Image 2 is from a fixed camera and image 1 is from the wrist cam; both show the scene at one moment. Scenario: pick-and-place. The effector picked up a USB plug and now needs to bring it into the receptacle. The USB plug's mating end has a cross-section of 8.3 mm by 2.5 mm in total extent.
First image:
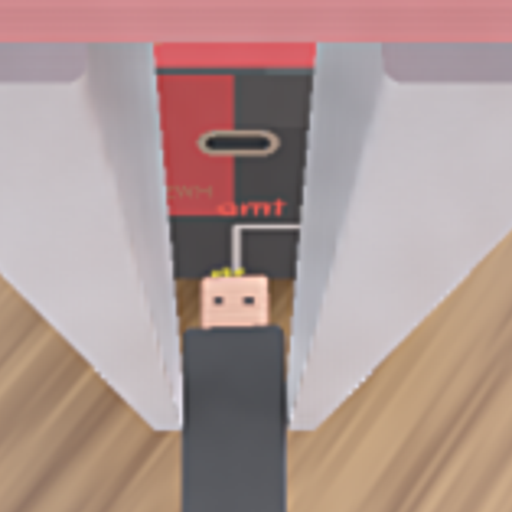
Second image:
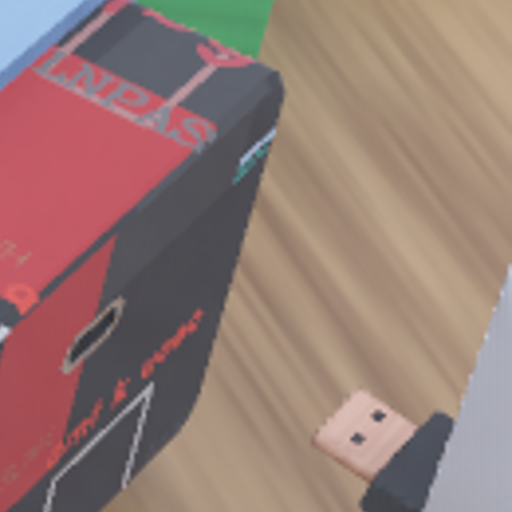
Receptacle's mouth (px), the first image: (238, 143)
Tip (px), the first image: (234, 279)
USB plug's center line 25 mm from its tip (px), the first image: (234, 476)
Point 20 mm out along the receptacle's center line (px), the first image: (238, 267)
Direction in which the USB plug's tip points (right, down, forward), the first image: [0.00, -0.96, 0.29]
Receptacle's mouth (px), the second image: (92, 335)
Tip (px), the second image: (334, 415)
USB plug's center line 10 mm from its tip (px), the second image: (424, 476)
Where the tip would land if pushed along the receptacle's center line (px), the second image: (101, 293)
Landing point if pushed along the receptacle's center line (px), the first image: (234, 114)
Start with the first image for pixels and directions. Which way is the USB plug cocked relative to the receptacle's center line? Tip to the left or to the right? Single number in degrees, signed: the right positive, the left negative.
0.1
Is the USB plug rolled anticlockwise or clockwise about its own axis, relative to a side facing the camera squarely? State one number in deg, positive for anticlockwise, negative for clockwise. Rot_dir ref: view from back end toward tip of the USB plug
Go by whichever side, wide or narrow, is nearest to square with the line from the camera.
6.2
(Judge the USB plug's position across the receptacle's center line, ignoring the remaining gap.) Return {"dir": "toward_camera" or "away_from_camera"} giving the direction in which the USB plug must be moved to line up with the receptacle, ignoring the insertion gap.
{"dir": "away_from_camera"}
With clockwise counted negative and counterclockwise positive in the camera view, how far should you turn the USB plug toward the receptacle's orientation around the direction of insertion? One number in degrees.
-6.2°
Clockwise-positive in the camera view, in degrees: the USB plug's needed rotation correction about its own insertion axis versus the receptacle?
6.2°
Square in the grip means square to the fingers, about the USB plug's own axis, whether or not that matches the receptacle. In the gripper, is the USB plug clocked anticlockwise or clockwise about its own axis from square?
Anticlockwise
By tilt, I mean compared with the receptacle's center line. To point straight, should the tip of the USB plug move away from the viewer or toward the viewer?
away
